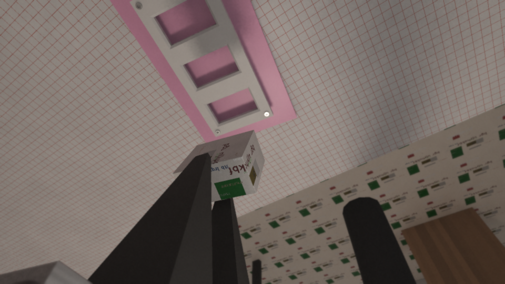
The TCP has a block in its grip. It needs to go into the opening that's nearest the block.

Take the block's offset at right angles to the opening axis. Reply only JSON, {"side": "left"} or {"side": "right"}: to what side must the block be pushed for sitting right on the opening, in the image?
{"side": "left"}
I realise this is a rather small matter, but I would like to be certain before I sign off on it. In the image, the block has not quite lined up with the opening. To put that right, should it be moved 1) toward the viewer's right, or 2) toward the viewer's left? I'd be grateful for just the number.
2
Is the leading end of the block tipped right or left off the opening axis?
right
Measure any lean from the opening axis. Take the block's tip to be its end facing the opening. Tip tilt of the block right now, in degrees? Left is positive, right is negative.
-10.7°
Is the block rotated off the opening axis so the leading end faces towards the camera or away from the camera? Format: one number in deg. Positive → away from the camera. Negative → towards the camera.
12.1
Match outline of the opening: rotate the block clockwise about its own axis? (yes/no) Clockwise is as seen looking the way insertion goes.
no
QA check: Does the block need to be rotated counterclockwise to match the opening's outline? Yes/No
Yes
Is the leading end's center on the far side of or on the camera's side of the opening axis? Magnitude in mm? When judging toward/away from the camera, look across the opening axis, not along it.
15 mm to the camera's side
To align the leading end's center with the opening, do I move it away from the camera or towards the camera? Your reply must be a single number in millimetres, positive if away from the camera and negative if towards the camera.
15
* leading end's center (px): x=230, y=152
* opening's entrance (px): x=232, y=107
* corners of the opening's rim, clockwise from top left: x=206, y=105, x=247, y=88, x=258, y=110, x=218, y=125
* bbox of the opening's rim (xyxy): [206, 88, 258, 125]
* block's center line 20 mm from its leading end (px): x=223, y=165
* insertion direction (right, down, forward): [0.00, -0.60, 0.80]
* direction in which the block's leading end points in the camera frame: [0.15, -0.39, 0.91]
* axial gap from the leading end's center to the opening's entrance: 91 mm
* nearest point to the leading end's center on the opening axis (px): x=224, y=167
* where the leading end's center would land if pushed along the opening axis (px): x=237, y=94
